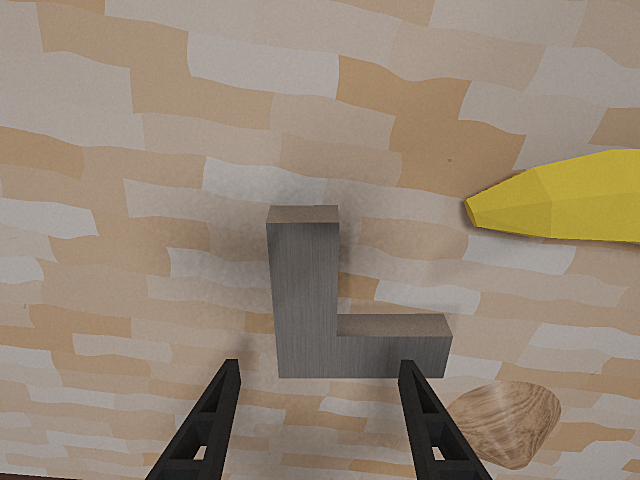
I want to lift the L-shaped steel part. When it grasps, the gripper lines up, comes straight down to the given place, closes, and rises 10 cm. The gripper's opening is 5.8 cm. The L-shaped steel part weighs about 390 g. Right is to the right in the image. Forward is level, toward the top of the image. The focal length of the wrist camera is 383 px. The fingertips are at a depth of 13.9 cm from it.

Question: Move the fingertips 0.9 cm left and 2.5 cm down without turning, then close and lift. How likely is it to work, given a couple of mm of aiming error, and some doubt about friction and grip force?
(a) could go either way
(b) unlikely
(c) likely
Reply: a

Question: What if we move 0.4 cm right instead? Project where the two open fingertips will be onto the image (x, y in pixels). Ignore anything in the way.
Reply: (250, 371) and (410, 371)

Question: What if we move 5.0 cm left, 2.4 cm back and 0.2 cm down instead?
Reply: (120, 407) and (266, 408)

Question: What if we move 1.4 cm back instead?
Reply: (243, 397) and (395, 397)
